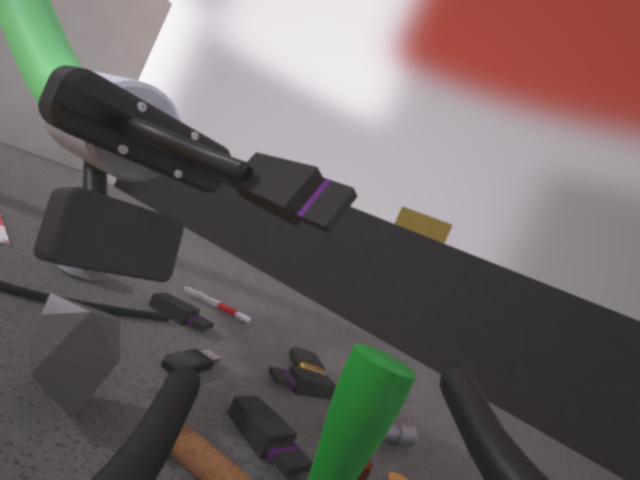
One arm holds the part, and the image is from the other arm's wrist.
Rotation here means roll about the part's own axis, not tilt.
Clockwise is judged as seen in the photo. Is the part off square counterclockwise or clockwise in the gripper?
Clockwise
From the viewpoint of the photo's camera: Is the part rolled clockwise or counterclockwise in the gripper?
Clockwise
